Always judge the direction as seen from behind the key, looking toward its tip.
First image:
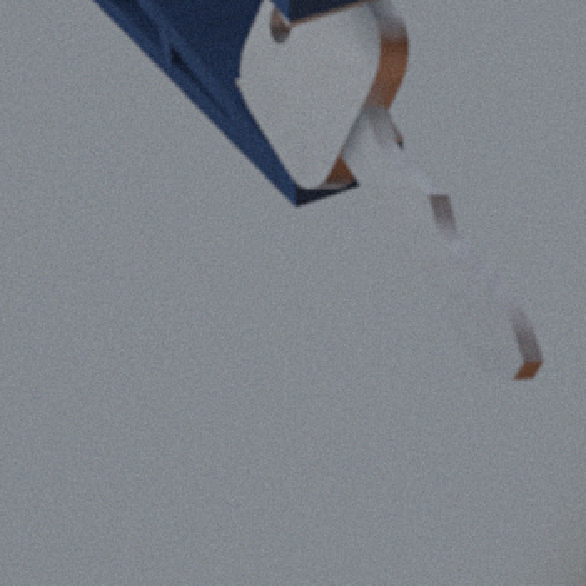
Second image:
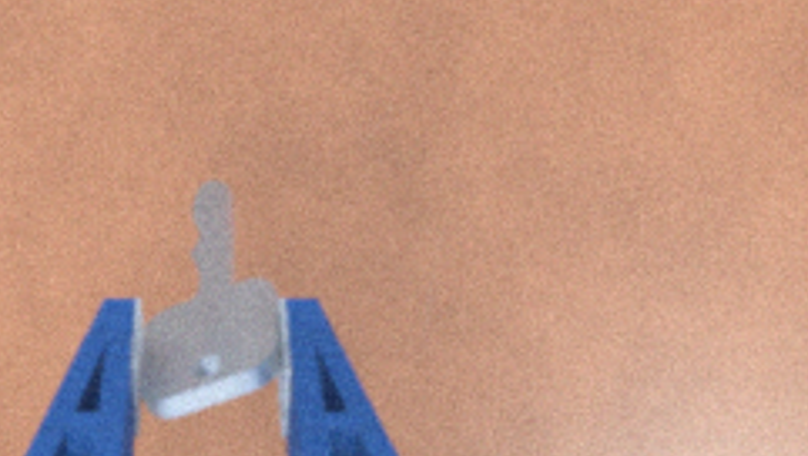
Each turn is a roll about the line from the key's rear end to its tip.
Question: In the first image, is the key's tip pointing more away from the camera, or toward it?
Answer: toward
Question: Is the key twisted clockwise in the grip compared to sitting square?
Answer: no
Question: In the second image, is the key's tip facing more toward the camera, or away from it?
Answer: away
